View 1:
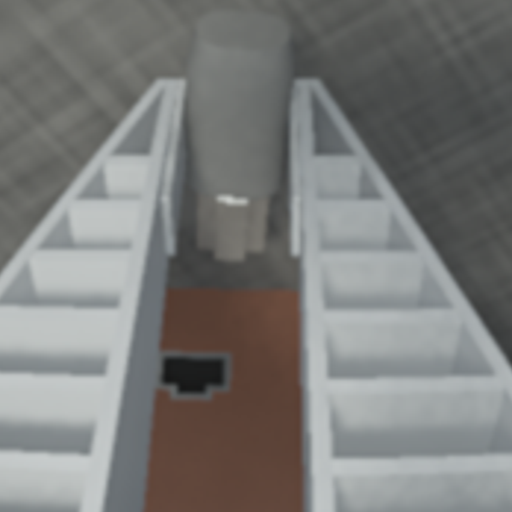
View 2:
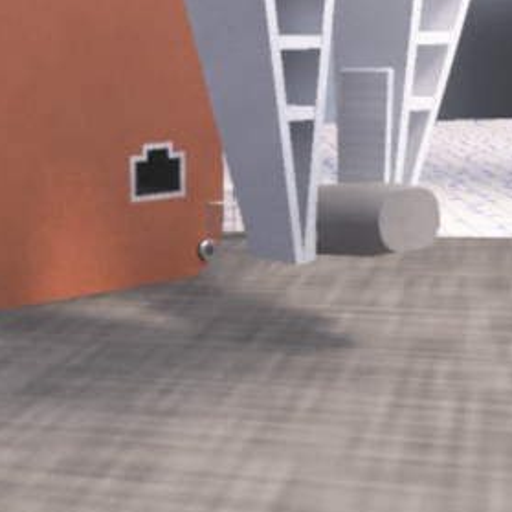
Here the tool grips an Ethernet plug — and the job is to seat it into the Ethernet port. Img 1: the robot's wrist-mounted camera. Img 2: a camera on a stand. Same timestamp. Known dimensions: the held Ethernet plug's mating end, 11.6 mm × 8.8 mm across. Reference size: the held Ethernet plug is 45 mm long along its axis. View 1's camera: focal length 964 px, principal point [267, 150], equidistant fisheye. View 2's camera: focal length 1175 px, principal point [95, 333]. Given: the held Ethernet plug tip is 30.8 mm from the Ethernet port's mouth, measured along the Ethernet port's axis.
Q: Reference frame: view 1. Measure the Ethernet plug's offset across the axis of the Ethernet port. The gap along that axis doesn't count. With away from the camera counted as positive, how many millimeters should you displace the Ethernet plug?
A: -4.5 mm

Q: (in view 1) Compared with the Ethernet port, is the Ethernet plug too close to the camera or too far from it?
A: Too far

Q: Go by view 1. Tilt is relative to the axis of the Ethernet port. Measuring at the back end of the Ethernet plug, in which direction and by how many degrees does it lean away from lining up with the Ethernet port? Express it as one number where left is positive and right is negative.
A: -2°

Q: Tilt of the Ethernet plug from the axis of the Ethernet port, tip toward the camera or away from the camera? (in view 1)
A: away
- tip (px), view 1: [230, 237]
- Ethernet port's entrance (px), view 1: [193, 371]
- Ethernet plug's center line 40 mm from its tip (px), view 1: [241, 54]
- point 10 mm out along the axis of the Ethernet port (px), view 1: [191, 337]
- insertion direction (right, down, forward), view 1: [-0.02, 0.80, 0.60]
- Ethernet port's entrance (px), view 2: [158, 176]
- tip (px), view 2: [230, 218]
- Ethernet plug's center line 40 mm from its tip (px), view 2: [388, 219]
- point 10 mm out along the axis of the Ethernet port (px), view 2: [188, 179]
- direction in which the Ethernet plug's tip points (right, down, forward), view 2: [-0.53, -0.09, 0.84]
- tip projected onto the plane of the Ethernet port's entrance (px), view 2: [131, 203]
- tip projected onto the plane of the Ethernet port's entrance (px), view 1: [231, 352]

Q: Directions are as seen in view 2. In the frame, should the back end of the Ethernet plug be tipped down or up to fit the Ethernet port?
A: down

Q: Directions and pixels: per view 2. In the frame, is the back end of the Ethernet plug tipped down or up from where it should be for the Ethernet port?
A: up
